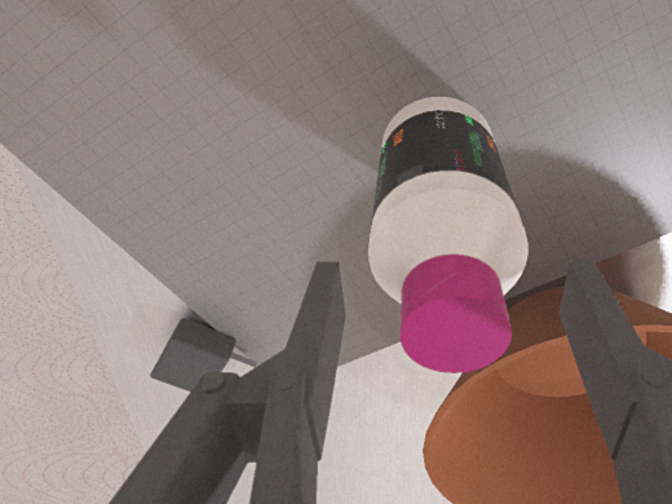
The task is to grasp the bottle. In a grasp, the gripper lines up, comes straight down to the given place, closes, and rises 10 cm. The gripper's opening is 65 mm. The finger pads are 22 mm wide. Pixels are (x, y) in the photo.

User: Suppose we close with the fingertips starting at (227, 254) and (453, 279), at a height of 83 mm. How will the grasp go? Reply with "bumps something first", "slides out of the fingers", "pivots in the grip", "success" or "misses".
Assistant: bumps something first
